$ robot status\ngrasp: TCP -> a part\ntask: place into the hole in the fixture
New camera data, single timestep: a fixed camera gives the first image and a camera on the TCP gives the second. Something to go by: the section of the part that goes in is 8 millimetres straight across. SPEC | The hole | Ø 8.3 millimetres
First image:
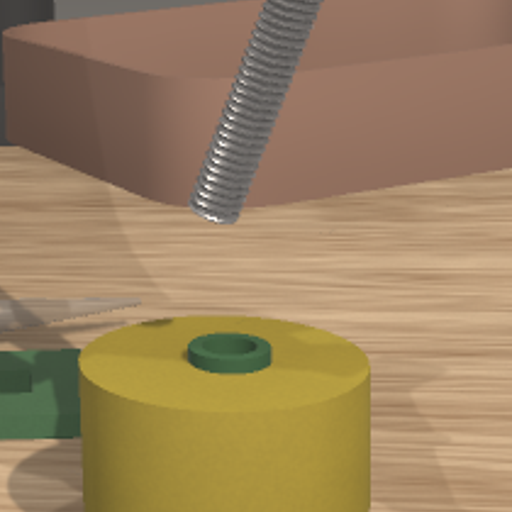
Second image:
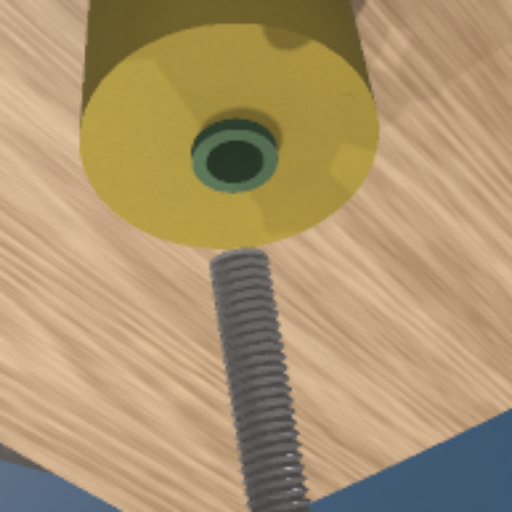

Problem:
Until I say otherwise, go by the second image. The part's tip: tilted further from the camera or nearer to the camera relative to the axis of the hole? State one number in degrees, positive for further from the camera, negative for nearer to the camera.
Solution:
-21
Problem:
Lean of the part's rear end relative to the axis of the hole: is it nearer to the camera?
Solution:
No
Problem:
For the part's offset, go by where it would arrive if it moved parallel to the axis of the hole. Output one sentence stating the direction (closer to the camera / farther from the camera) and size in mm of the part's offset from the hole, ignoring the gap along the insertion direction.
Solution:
The part is 2.2 mm closer to the camera.
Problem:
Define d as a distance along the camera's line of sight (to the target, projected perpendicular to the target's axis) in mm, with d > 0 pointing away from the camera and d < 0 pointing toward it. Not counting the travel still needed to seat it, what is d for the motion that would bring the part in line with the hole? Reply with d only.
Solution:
2.2
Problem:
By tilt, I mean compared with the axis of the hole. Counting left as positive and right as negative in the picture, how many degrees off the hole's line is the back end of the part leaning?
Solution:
-4°
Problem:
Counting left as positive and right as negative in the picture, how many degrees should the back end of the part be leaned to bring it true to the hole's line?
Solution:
4°
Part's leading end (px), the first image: (212, 212)
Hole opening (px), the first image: (229, 345)
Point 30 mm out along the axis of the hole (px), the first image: (226, 151)
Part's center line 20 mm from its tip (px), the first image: (258, 92)
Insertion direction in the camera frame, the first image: [0.06, 0.98, 0.19]
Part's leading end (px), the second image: (238, 259)
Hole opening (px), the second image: (235, 162)
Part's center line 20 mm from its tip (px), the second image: (262, 409)
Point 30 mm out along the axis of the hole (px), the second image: (249, 326)
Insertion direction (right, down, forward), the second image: [-0.07, -0.65, 0.75]
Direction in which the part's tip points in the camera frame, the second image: [-0.15, -0.87, 0.46]
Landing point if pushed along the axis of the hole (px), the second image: (229, 151)
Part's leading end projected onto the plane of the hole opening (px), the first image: (214, 344)
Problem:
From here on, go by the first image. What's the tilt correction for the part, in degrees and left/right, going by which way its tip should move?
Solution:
20° right
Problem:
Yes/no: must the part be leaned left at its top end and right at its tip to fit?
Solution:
yes
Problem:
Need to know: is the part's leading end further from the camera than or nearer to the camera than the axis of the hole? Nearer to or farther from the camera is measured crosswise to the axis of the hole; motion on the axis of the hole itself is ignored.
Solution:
Further
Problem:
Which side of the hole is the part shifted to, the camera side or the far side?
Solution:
The far side, 0.7 mm.
